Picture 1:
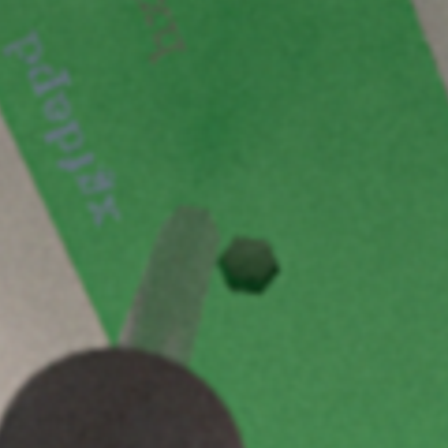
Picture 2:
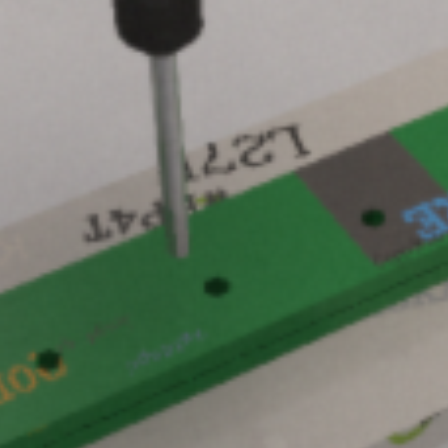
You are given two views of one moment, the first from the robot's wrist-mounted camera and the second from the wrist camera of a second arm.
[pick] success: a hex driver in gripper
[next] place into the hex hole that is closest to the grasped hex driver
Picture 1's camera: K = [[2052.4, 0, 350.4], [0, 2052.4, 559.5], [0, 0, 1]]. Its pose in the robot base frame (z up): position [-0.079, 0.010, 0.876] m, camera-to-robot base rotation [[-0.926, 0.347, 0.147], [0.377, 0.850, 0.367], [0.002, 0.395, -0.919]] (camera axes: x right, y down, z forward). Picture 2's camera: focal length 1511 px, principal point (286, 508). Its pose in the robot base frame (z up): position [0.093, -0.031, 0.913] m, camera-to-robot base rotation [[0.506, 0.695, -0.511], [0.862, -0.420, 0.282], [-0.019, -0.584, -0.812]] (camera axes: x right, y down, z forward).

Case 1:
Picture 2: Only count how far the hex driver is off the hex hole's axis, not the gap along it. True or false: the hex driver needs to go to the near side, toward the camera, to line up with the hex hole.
False
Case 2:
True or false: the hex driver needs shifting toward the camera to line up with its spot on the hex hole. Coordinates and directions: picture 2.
False
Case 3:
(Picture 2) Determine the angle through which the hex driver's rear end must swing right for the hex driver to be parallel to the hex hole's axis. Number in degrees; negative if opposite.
-1
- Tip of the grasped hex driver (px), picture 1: (190, 231)
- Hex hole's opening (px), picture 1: (248, 266)
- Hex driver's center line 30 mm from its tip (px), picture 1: (142, 391)
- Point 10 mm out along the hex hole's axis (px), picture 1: (241, 307)
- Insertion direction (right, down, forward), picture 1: [0.00, -0.40, 0.92]
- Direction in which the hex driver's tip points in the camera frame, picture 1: [0.01, -0.41, 0.91]
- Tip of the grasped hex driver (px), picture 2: (179, 250)
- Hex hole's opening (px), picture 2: (216, 286)
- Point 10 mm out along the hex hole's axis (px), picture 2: (212, 240)
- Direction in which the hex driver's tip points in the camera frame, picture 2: [0.00, 0.58, 0.82]
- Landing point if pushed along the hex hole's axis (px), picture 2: (184, 304)
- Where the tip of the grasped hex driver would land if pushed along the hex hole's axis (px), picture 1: (202, 188)
